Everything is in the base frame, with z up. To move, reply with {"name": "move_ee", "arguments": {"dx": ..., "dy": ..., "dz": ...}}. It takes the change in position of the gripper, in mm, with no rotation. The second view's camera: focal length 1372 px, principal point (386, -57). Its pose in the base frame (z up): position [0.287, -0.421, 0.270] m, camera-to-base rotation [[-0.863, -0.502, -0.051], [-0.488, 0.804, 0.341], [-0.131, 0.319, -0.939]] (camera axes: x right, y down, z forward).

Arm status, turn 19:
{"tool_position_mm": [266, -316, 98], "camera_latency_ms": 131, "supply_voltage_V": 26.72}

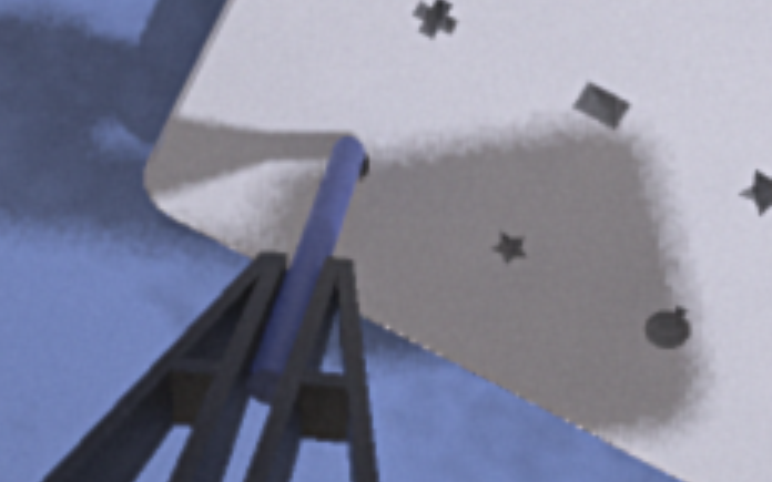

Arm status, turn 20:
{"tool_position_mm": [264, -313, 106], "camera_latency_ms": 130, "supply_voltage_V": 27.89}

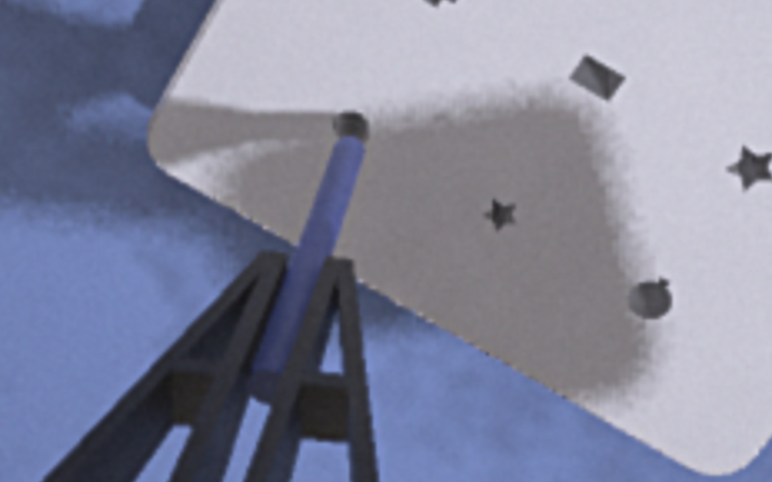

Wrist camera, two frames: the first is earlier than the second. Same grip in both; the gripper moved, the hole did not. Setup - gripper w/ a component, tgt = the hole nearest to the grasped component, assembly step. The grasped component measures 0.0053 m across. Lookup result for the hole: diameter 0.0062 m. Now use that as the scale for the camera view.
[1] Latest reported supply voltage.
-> 27.89 V
